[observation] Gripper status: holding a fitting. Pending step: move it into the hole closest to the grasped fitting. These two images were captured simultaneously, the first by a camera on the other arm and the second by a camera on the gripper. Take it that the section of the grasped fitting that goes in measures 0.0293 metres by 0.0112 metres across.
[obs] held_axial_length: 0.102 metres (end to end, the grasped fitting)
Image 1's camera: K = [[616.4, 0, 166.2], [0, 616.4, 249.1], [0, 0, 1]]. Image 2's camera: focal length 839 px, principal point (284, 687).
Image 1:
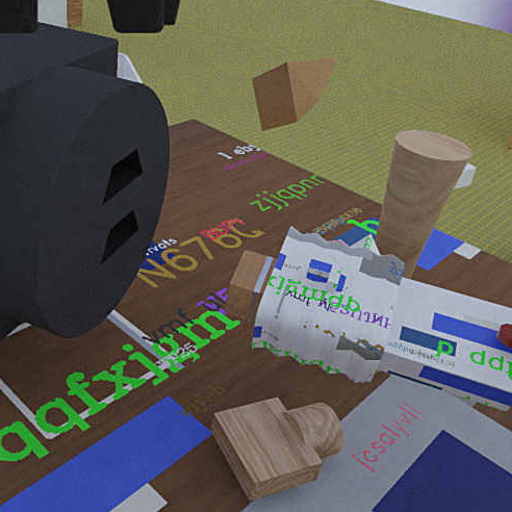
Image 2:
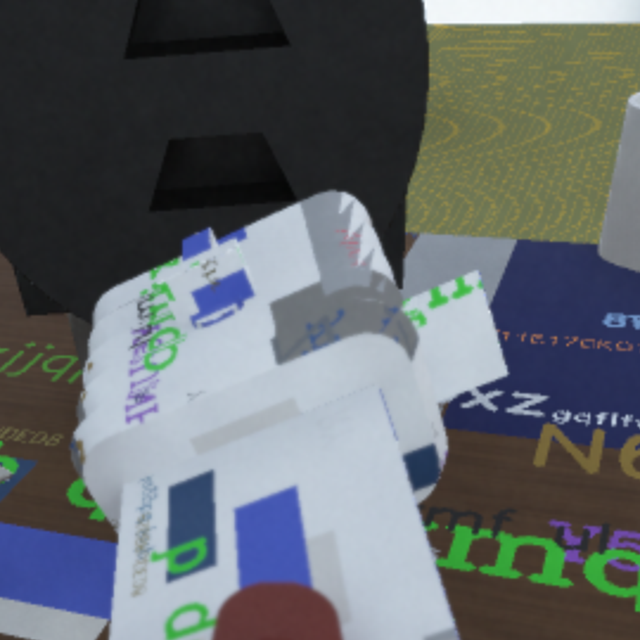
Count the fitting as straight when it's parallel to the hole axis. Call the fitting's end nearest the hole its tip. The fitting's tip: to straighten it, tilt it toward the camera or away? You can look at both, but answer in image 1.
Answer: Away, by 3°.
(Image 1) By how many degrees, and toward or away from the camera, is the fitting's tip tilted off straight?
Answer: 3 degrees, toward the camera.
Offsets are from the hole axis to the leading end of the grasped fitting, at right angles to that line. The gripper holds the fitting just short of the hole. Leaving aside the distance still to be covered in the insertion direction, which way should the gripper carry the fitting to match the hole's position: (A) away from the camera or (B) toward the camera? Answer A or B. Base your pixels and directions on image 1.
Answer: B
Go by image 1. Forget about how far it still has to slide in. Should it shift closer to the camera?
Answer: Yes
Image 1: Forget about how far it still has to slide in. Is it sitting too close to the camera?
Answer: No
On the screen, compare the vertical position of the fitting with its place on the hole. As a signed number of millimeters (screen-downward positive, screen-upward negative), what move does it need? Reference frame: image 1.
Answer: -1.2 mm
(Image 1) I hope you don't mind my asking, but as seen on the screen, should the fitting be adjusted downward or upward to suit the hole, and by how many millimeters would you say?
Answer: Upward, 1.2 mm
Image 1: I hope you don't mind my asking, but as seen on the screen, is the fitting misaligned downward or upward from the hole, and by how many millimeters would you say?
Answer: Downward, 1.2 mm
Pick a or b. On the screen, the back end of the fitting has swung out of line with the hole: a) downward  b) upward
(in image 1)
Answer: b
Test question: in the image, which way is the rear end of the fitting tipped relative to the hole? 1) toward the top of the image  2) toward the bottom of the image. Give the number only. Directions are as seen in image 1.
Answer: 1
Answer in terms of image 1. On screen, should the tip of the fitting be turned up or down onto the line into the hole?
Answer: up
